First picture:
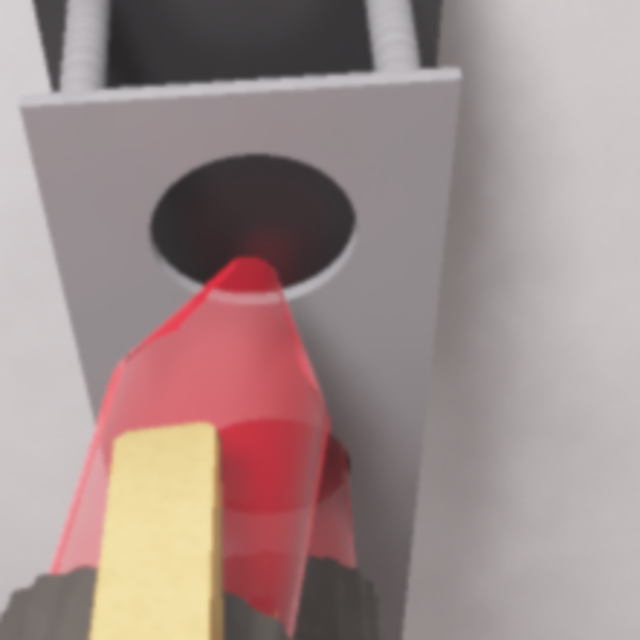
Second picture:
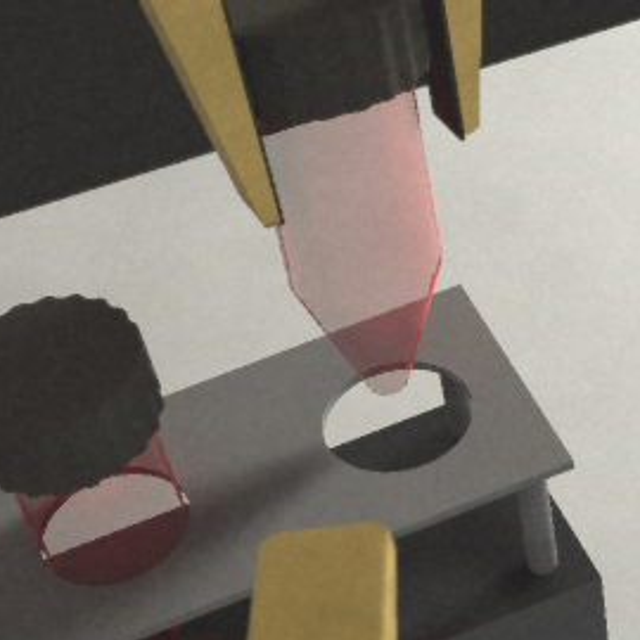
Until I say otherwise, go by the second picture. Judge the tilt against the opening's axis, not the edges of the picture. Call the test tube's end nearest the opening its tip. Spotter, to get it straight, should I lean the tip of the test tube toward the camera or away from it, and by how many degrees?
Away from the camera, 12°
